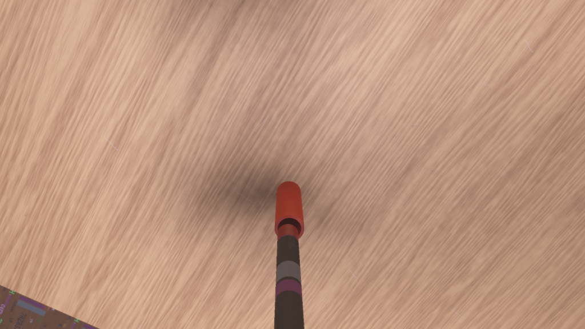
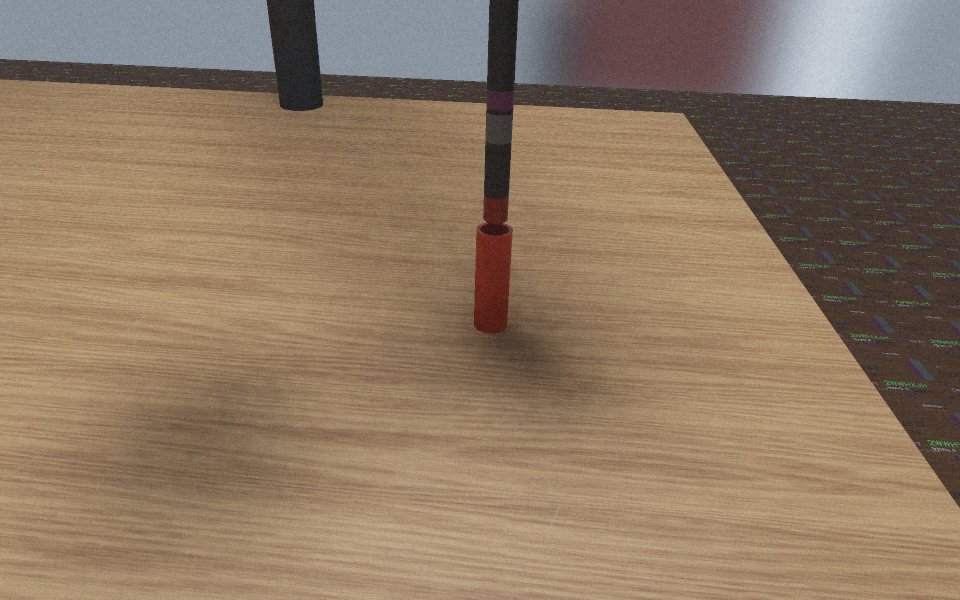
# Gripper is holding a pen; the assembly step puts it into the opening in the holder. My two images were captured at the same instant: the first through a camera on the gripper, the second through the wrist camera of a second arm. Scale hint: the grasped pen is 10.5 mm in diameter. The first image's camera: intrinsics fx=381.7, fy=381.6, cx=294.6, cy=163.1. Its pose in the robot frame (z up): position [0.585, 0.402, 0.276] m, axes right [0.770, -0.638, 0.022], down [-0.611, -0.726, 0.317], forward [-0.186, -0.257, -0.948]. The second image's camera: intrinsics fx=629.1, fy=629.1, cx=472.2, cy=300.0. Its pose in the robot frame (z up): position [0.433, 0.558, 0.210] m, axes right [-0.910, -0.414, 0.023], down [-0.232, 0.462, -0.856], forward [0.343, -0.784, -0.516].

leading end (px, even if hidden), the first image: x=287, y=232
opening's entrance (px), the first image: x=289, y=228
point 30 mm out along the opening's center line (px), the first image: x=289, y=260
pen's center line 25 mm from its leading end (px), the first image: x=288, y=259
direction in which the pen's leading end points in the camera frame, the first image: [-0.03, -0.31, 0.95]
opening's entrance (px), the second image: x=494, y=229
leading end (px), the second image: x=495, y=220
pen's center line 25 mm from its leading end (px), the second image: x=497, y=163
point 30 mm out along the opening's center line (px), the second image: x=497, y=161
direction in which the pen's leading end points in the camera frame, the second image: [-0.02, 0.86, 0.52]
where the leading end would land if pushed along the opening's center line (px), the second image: x=494, y=230
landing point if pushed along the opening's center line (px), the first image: x=287, y=228
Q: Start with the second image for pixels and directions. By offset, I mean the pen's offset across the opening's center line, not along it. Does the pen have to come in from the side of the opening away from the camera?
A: No
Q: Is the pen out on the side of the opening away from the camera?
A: No
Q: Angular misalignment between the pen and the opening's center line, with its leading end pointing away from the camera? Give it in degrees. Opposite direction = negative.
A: 0
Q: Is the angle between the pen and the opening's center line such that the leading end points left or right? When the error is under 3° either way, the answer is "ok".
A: ok
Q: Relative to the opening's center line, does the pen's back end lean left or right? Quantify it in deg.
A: 0°
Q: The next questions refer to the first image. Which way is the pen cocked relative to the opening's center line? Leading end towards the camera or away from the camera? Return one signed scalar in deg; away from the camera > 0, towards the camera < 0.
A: 0
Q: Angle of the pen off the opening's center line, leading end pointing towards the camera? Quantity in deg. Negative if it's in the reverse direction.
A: 0
